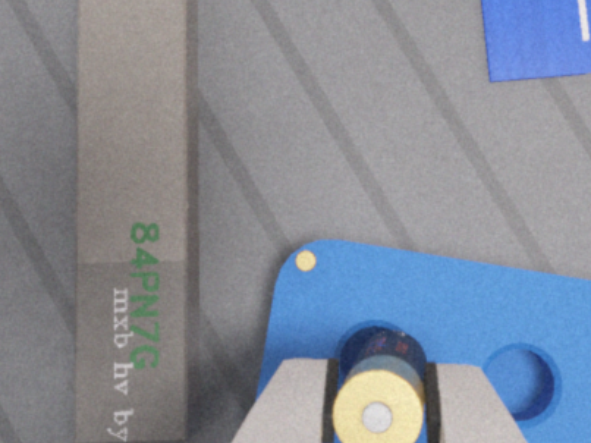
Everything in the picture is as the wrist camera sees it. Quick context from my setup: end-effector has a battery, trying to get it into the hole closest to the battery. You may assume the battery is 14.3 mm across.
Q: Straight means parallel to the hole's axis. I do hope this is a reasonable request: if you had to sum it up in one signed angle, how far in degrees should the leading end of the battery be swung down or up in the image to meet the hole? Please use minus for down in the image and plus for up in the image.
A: -4°
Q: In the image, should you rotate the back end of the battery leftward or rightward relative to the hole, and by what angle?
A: Rightward, 5°
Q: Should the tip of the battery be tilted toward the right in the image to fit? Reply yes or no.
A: no
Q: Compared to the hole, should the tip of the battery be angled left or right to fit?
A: Left.
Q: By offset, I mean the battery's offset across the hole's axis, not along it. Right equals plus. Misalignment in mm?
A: 3.5 mm
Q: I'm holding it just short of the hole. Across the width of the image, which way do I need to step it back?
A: To the left.
